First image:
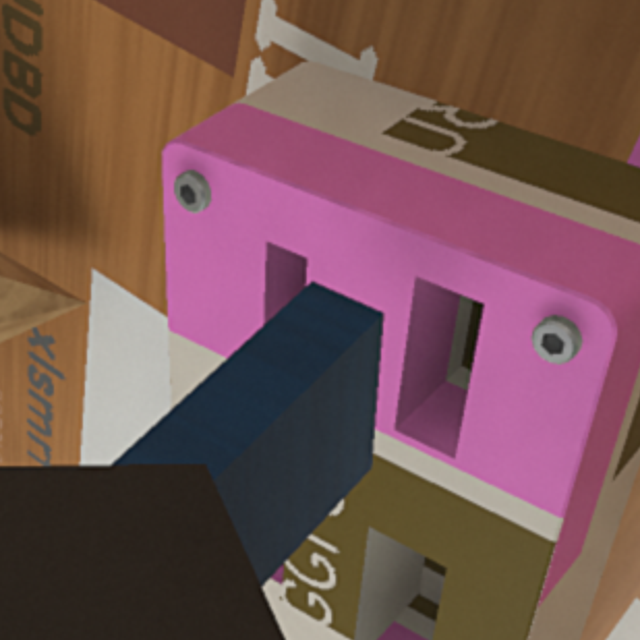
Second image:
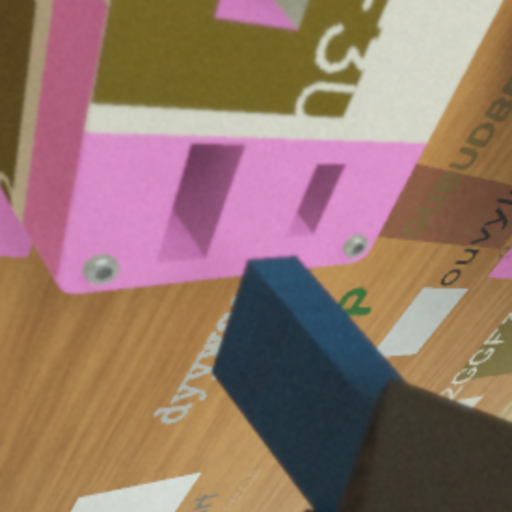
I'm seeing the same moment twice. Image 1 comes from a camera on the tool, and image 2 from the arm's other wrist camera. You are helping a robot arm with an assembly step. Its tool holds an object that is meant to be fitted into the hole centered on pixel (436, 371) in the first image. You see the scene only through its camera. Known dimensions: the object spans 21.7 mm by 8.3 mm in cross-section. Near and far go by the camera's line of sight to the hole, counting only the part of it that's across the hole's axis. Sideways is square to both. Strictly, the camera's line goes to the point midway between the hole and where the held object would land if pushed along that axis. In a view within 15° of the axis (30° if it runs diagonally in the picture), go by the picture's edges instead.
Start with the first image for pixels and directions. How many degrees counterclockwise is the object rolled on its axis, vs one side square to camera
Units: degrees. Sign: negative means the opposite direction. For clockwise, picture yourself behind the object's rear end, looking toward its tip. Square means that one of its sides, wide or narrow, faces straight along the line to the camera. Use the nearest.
29
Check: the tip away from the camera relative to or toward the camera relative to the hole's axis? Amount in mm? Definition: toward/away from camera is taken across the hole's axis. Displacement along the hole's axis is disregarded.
4.9 mm toward
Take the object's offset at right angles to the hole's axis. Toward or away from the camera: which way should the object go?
Away from the camera
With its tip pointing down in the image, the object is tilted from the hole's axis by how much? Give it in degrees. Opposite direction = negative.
-3
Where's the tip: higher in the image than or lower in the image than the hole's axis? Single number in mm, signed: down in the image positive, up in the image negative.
-6.0
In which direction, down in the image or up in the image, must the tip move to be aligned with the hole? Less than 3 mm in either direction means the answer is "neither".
Down
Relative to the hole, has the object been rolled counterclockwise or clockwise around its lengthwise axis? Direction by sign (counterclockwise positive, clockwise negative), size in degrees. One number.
-1
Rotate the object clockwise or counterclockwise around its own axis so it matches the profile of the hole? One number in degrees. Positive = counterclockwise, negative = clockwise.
1
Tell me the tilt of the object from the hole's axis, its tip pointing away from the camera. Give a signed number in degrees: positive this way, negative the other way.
-5
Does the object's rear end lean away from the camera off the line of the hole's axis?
Yes
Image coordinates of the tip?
[343, 379]
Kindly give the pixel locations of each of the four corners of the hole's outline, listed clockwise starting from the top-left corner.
[415, 275], [484, 304], [455, 459], [393, 430]
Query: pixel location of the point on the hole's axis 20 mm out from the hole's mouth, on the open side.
[335, 465]
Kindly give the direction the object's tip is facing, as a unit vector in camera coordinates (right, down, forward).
[0.62, -0.63, 0.47]
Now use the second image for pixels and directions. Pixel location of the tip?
[252, 315]
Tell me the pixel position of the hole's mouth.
[199, 205]
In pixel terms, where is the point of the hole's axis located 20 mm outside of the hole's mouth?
[267, 304]
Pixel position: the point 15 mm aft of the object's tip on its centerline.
[307, 383]
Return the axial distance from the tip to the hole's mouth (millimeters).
15.7
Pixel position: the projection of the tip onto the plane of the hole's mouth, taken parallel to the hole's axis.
[202, 242]
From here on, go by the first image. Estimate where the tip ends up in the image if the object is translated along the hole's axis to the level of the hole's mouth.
[424, 309]
